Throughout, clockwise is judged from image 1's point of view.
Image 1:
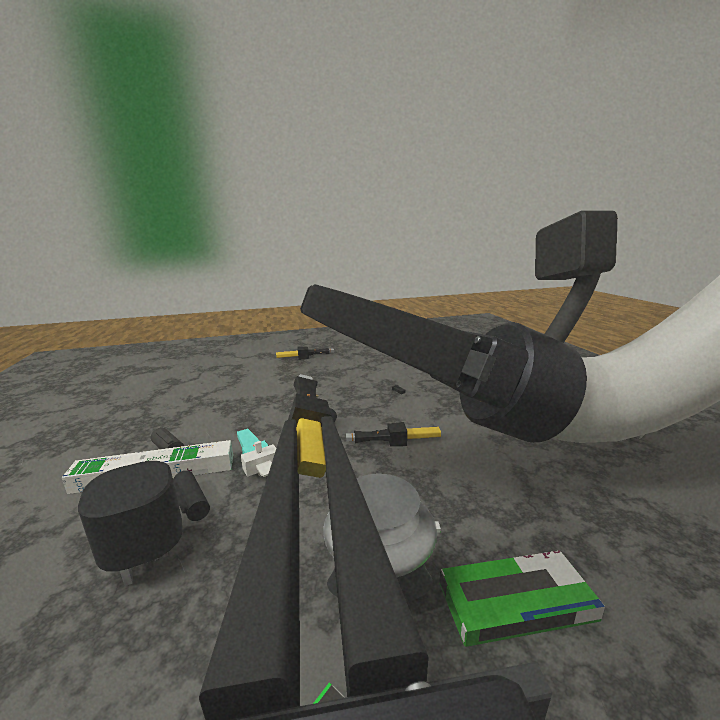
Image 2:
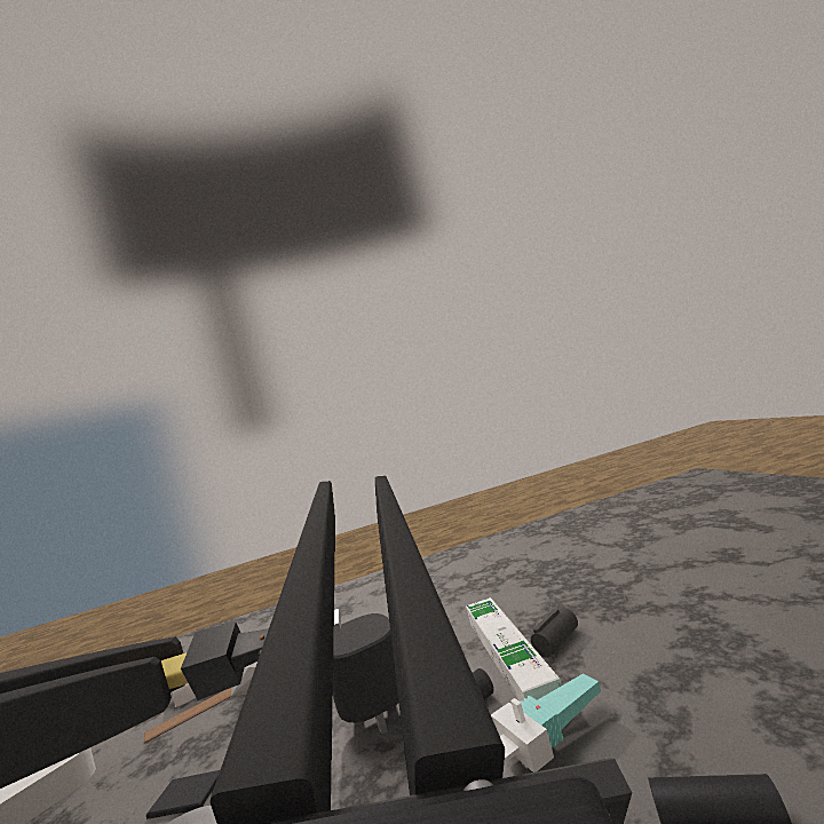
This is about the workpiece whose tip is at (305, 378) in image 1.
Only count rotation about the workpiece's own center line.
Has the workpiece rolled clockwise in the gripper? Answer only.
yes

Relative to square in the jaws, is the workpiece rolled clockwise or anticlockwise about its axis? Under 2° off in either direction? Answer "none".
clockwise
